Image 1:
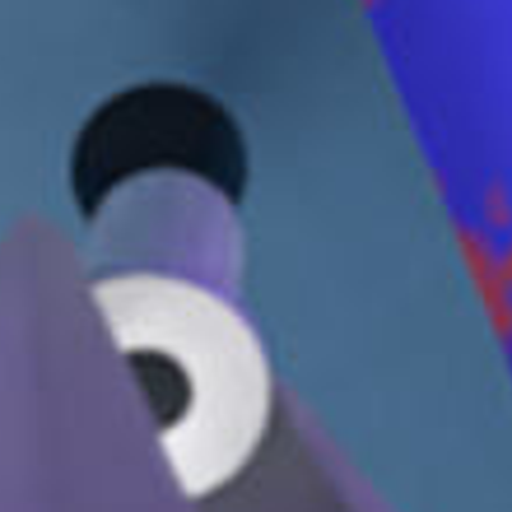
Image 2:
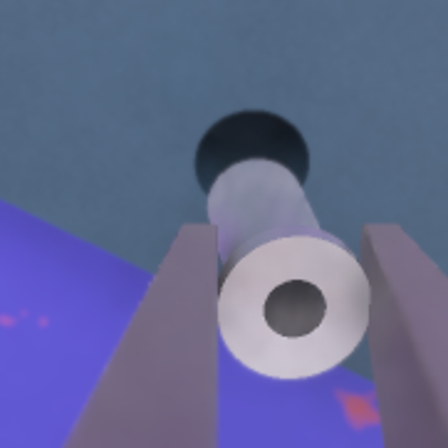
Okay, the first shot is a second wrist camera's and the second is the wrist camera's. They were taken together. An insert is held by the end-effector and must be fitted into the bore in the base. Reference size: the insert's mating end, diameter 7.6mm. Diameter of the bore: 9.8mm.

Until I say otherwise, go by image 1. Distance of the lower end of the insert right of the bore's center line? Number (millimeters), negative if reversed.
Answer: -0.6

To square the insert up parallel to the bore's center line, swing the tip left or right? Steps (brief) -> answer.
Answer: Tip at [166, 243]
10 mm back along its center line: [156, 312]
If it were straight, that would be at [182, 307]
The difference has a component of 26.1 px left
At about 21.76 px/mm, that's 26.1 / 21.76 = 1.2 mm
Its tail end leans asin(1.2 / 10) = 7° that way, so its tip points right
Final answer: Left

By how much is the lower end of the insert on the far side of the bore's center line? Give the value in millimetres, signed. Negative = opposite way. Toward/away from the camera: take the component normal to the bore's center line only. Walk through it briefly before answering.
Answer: Image 1: tip at [166, 243], bore at [159, 169]
Image 2: tip at [255, 205], bore at [252, 163]
Let g be the gap along the axis, d the offset away from image 1's camera, and s the offset to the right in image 1
s ≈ -0.6 mm
In image 1 it looks 3.6 mm out along the axis: 0.27 g + 0.96 d + 0.01 s = 3.6
In image 2 it looks 3.3 mm out along the axis: 0.41 g - 0.66 d + 0.63 s = 3.3
Solving: g = 10.3 mm, d = 0.8 mm
Final answer: 0.8
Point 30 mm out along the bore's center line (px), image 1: [209, 360]
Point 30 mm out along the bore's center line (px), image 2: [274, 346]
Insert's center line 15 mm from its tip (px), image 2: [284, 281]
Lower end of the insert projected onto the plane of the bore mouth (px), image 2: [249, 152]
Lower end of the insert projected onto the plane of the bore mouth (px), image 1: [152, 186]

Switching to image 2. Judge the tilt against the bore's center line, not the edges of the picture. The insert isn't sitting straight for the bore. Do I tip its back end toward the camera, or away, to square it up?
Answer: Away

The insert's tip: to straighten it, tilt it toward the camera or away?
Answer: Toward, by 5°.
